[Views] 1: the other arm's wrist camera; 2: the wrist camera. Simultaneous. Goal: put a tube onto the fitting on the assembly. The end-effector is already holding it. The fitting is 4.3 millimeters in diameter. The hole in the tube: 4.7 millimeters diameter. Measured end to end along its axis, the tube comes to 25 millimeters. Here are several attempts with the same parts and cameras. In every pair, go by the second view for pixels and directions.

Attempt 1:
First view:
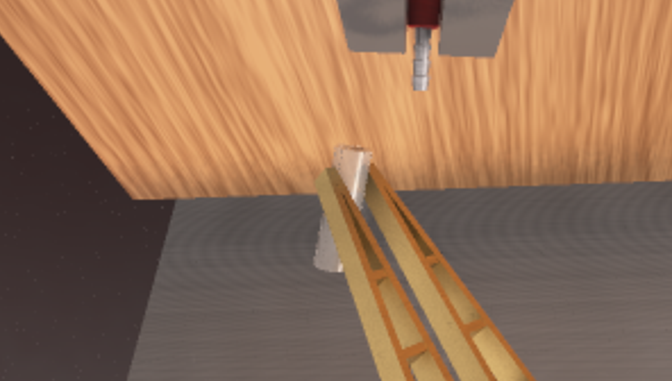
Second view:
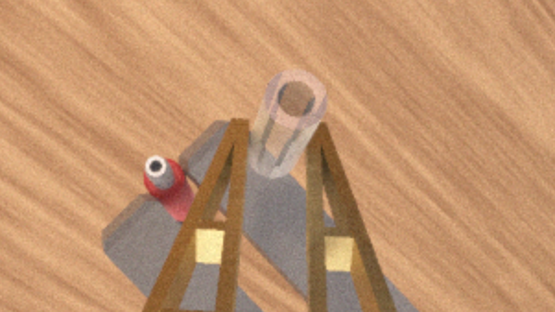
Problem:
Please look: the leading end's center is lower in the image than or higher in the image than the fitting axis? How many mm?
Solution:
0.0 mm
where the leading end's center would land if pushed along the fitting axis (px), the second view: [269, 165]

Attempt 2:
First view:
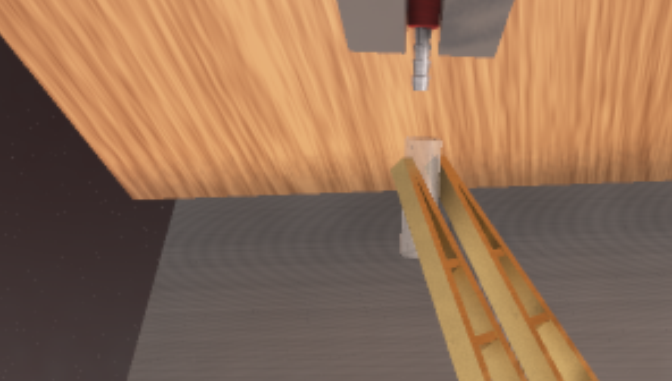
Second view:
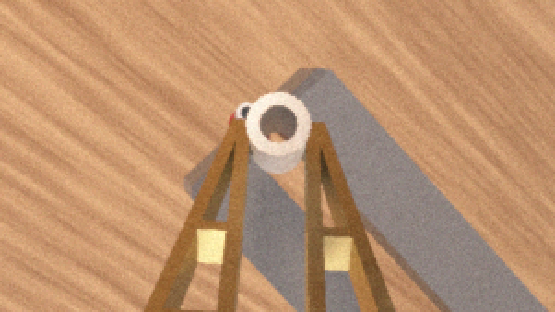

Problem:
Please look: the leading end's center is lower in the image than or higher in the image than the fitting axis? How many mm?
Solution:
7.0 mm lower
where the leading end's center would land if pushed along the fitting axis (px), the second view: [277, 155]

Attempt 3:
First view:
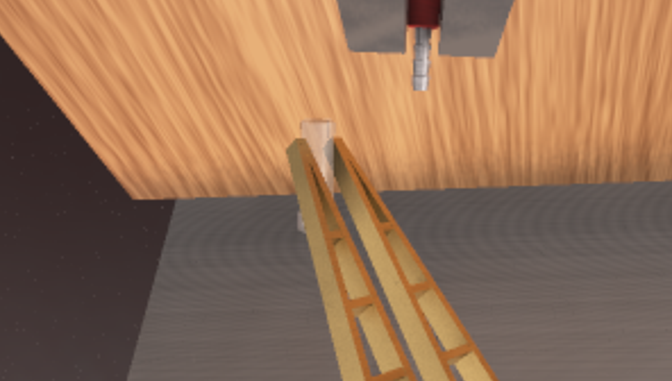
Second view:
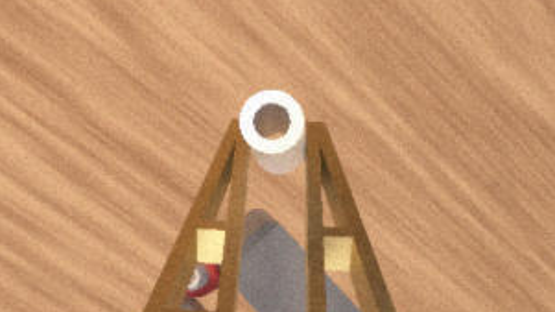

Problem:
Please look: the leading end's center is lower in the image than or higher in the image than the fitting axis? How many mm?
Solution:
19.1 mm higher
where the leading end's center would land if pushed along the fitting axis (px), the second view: [279, 154]

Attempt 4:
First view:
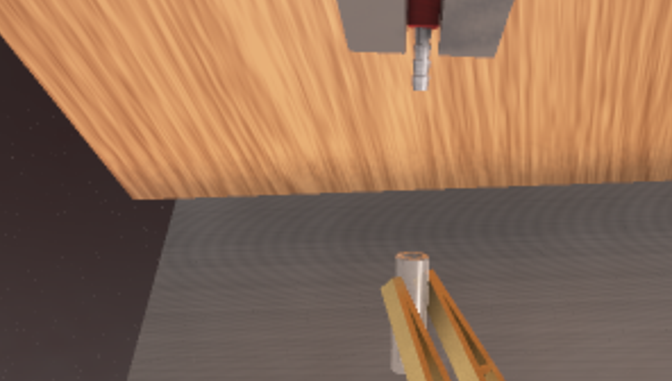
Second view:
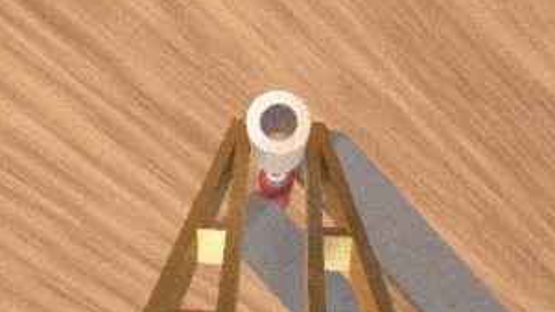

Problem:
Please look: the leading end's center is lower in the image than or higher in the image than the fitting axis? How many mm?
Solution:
0.0 mm
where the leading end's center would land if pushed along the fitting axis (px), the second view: [276, 172]

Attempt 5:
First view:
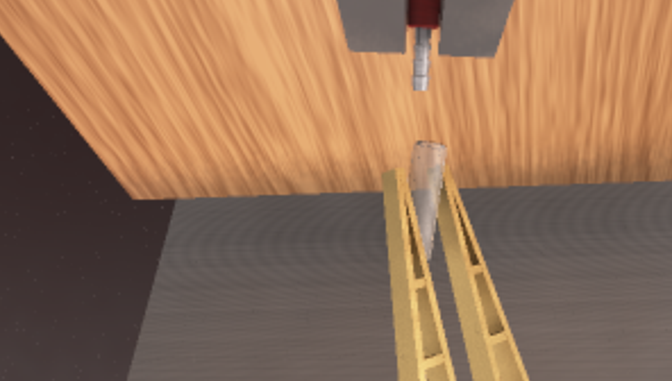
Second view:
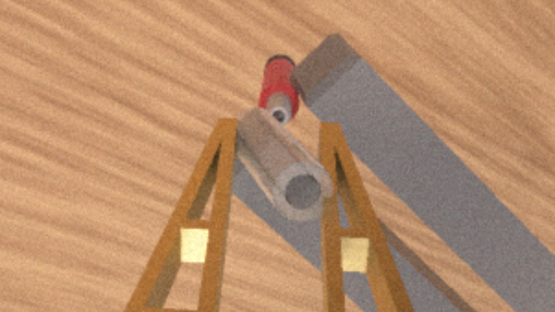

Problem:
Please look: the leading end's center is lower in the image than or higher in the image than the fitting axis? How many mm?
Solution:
0.3 mm lower
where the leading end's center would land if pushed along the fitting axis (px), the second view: [254, 118]

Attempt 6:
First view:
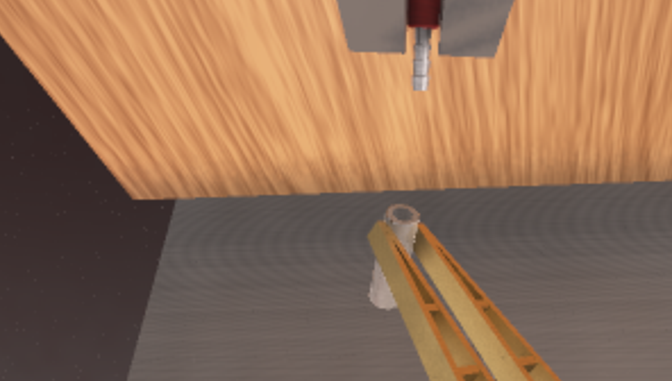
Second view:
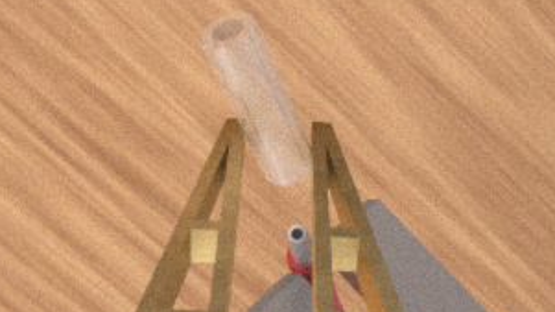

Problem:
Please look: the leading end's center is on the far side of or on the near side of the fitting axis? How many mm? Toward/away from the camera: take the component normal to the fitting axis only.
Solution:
0.7 mm to the far side
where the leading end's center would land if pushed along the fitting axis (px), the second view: [309, 225]
